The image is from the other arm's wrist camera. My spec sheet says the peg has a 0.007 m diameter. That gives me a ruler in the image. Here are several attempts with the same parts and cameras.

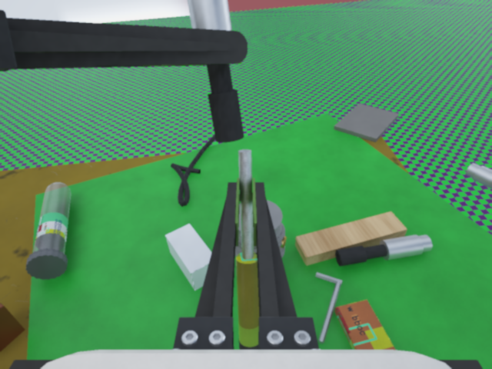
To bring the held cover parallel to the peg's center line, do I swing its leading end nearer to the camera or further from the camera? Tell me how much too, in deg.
2° nearer
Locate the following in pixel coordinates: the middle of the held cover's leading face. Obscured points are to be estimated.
(230,139)
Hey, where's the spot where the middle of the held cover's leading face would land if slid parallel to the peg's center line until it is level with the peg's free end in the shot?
(230,152)

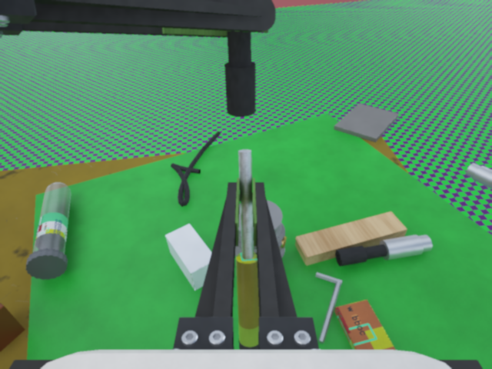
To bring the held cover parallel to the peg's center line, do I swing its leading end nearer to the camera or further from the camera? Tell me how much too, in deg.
14° nearer
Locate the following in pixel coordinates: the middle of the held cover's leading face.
(241,111)
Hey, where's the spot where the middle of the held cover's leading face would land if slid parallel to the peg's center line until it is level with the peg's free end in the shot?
(242,150)
